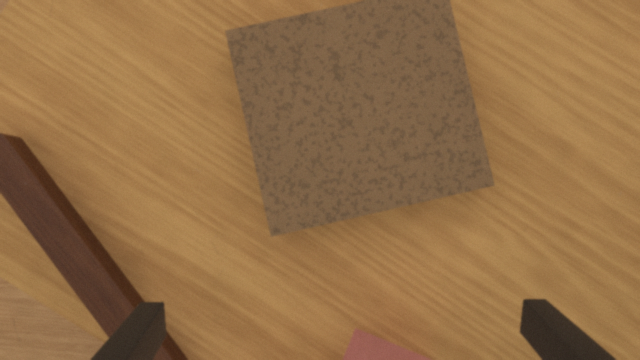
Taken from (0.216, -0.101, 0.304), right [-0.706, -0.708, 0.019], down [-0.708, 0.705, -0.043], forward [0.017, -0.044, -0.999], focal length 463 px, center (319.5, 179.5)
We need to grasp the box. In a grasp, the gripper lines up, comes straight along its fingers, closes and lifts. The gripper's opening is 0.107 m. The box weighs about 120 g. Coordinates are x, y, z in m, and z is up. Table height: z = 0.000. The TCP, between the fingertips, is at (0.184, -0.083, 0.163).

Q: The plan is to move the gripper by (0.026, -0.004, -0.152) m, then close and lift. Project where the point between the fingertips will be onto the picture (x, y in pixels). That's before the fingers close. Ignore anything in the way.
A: (302, 221)

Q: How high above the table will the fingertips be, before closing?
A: 0.012 m

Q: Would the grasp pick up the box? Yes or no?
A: No
